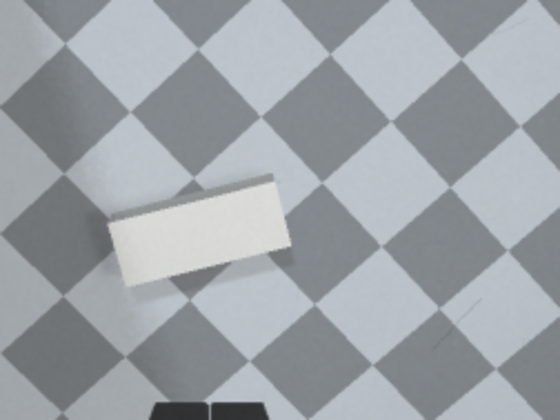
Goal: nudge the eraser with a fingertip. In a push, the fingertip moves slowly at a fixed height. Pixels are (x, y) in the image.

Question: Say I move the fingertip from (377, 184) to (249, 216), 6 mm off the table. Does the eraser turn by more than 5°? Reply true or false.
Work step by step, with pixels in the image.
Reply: In the image, it goes mostly left.
The center of mass is at (200, 229).
The push's line passes through the center of mass.
Pushing left, through the center of mass, slides it with almost no turn.
Answer: false
